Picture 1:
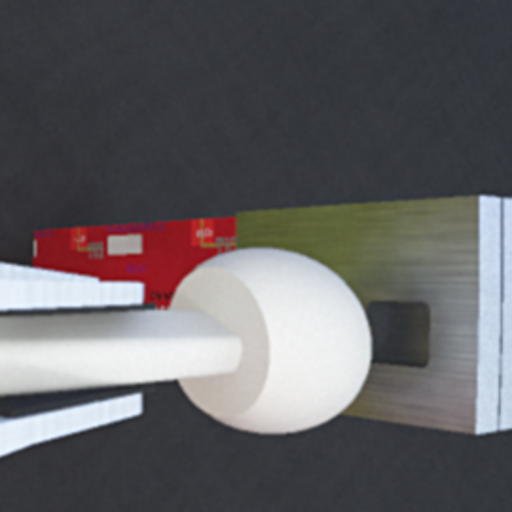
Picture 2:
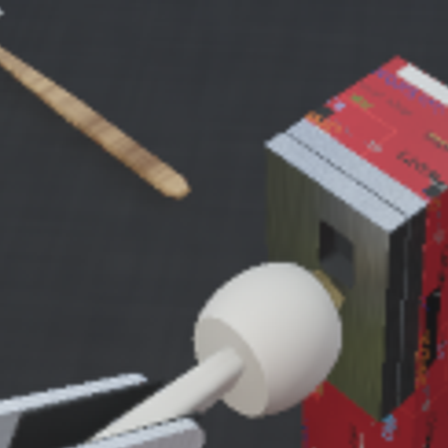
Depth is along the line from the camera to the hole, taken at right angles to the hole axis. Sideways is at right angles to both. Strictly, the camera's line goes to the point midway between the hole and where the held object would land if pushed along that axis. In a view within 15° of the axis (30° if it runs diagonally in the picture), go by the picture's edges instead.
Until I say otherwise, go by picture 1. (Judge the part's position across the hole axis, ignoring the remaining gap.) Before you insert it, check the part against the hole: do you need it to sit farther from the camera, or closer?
Closer

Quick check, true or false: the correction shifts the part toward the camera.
True

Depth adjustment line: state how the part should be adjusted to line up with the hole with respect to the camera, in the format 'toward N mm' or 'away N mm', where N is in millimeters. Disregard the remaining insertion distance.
toward 8.1 mm

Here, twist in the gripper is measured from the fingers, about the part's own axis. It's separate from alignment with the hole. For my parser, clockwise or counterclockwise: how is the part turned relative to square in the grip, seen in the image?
clockwise

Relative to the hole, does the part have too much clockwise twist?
Yes.

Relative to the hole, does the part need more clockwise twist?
No.
